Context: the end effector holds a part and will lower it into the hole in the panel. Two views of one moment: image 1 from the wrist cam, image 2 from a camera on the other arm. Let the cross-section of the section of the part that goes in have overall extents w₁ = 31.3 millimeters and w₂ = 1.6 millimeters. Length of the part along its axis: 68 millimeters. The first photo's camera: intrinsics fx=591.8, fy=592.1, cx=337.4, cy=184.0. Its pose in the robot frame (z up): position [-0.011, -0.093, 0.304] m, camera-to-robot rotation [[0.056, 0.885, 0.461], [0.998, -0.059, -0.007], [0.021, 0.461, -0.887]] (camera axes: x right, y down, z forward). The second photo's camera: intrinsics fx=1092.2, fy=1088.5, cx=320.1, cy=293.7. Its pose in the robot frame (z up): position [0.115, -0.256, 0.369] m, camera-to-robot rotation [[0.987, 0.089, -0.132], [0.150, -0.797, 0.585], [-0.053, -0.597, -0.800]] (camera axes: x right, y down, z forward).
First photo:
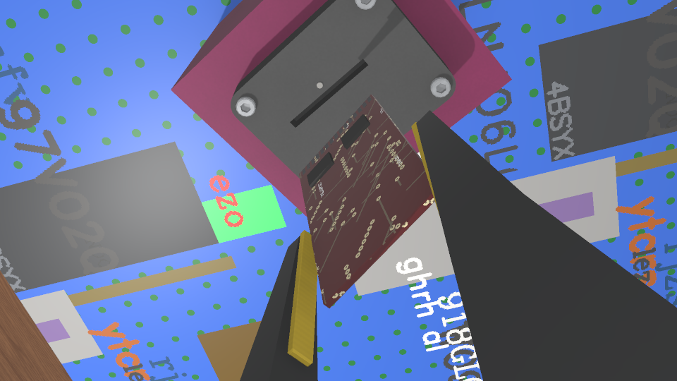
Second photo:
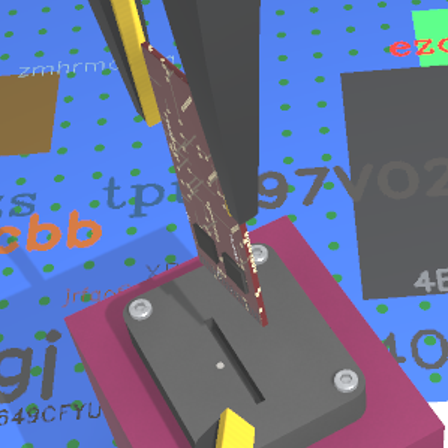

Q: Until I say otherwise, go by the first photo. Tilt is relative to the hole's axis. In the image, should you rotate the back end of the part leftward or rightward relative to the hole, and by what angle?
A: Leftward, 6°
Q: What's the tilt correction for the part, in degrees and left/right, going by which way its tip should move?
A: 6° right
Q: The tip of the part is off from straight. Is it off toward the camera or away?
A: away
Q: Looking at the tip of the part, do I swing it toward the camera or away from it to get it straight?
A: Toward
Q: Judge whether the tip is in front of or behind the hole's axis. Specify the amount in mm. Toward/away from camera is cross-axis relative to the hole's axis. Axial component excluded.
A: 2.8 mm behind
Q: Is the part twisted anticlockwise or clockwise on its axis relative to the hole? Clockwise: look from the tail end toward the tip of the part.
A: anticlockwise
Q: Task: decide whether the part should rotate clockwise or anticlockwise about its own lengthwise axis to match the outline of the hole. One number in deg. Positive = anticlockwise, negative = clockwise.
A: -6
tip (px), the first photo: [336, 136]
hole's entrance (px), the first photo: [328, 94]
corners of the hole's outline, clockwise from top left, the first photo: [289, 122], [362, 58], [368, 65], [295, 127]
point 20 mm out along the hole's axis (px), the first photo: [328, 115]
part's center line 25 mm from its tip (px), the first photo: [348, 166]
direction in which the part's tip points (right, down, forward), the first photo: [-0.13, -0.38, 0.92]
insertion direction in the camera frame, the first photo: [-0.02, -0.46, 0.89]
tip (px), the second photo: [233, 292]
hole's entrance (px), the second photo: [233, 359]
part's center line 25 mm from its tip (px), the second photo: [215, 220]
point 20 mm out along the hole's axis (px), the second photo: [224, 317]
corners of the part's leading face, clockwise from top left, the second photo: [199, 261], [205, 258], [268, 324], [263, 327]
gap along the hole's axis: 29.2 mm
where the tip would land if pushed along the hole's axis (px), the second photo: [245, 354]
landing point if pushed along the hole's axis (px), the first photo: [334, 102]
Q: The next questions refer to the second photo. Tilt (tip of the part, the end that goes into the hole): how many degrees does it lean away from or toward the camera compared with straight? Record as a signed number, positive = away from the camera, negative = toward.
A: -8°
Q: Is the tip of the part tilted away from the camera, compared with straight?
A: No
